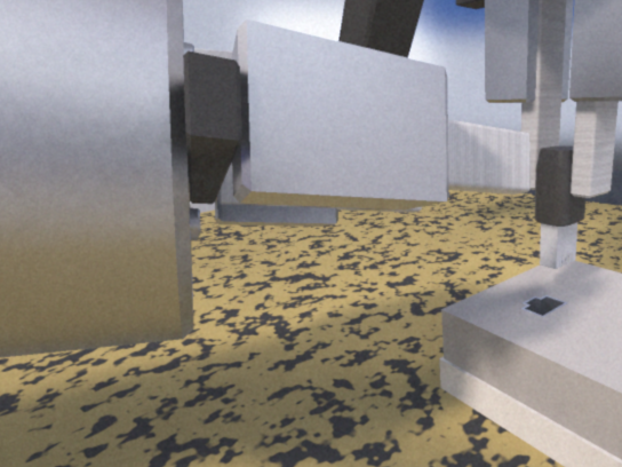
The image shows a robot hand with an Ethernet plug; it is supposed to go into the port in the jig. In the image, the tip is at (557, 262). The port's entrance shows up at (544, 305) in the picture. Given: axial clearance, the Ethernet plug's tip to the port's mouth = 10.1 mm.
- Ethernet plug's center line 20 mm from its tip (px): (560, 205)
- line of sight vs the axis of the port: 63.6°
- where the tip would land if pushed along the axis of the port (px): (556, 289)
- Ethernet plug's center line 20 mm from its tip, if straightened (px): (561, 205)

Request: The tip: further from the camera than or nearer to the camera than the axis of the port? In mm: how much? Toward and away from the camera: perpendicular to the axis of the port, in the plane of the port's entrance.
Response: 13.2 mm further

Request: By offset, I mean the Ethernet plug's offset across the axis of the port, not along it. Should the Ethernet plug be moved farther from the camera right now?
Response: No
